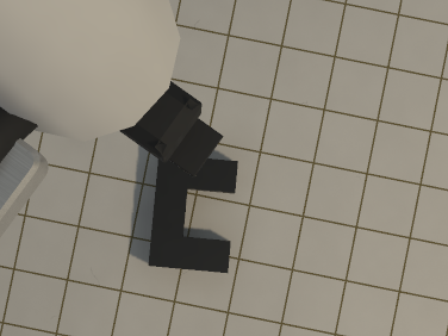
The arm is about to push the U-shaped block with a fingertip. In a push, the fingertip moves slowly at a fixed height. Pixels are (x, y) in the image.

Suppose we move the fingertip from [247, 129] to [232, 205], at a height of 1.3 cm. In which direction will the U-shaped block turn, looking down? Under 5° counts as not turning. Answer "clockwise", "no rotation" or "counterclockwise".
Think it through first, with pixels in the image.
In the image, it goes mostly down.
The center of mass is at [187, 213].
The push's line passes right of the center of mass.
Pushing down, right of the center of mass, turns it clockwise.
Answer: clockwise
